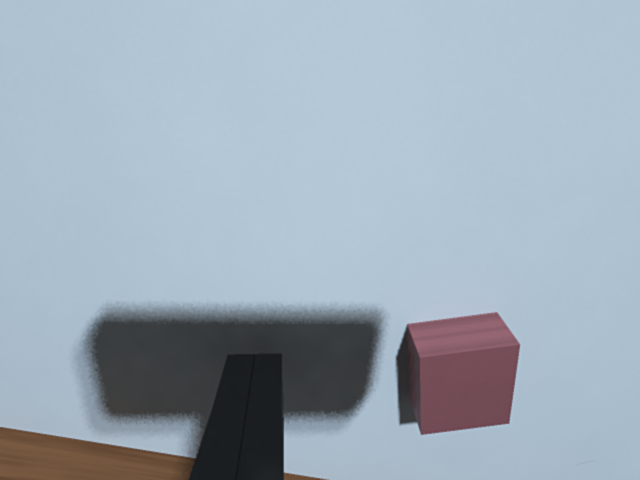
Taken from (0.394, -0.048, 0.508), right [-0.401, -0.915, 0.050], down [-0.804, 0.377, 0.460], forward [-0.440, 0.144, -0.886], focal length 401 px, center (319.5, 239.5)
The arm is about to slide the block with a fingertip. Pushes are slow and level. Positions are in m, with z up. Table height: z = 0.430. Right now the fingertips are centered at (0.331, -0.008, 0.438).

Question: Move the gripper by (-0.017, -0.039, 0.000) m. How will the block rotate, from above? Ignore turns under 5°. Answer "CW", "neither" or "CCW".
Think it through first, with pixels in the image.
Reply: The push goes from (257, 377) to (435, 370).
In the image, it goes mostly right.
The center of mass is at (458, 374). Projected to the push's height, it's at (461, 379).
The push's line passes above the center of mass.
Pushing right, above the center of mass, turns it clockwise.
Answer: CW
